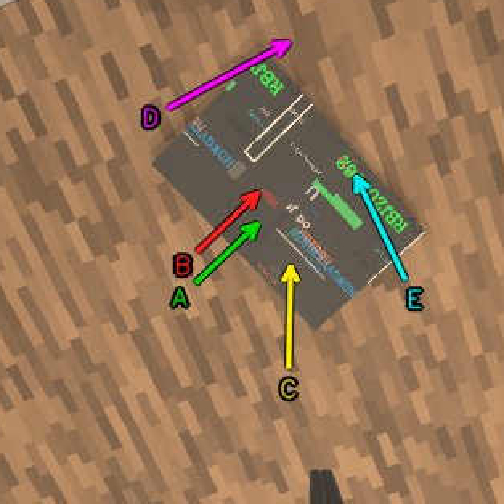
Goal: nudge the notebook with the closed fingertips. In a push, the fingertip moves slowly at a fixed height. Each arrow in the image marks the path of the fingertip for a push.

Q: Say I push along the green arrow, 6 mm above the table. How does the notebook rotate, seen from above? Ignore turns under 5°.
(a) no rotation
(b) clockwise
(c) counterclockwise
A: a
